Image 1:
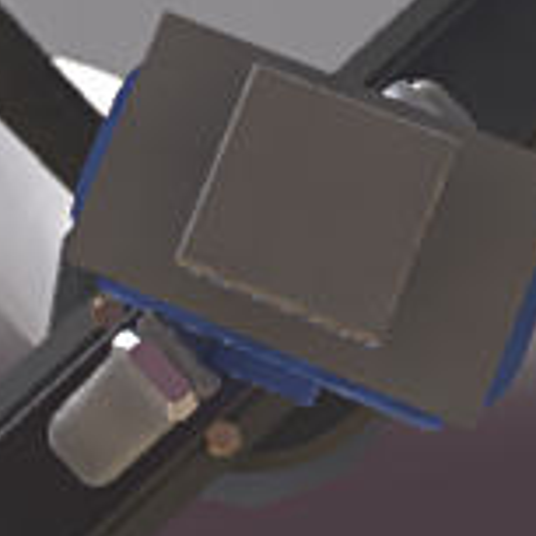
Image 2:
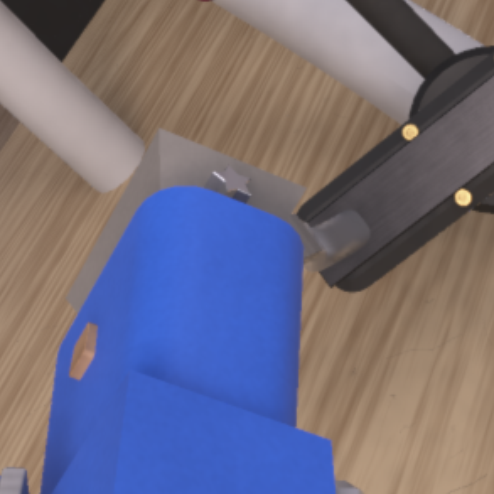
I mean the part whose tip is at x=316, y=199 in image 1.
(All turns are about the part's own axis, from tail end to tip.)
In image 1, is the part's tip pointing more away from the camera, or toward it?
Toward
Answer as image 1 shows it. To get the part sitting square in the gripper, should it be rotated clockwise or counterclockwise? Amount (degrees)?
25° clockwise
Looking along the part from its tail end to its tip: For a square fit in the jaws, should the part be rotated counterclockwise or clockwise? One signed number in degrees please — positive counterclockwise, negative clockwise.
25
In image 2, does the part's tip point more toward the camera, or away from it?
Away
